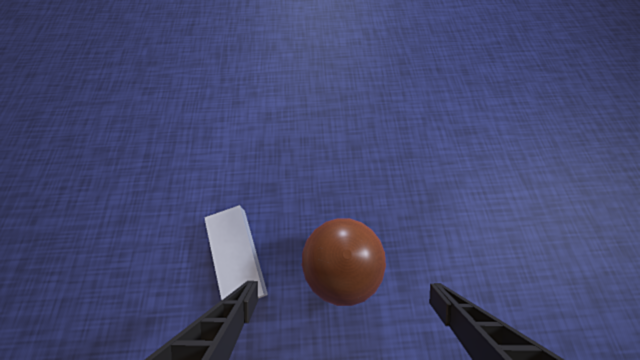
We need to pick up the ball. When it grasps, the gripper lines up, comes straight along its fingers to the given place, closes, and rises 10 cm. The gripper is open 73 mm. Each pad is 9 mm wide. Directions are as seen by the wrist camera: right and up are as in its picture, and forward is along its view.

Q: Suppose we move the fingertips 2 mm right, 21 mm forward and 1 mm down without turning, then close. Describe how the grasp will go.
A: It's held firmly, and lifts cleanly.

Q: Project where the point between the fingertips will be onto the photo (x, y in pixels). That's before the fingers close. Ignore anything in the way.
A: [344, 275]

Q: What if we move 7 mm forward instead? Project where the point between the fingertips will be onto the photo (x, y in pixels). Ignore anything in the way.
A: [342, 285]

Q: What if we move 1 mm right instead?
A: [345, 291]

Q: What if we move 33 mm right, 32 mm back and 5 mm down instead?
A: [461, 353]

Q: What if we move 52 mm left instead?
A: [221, 291]
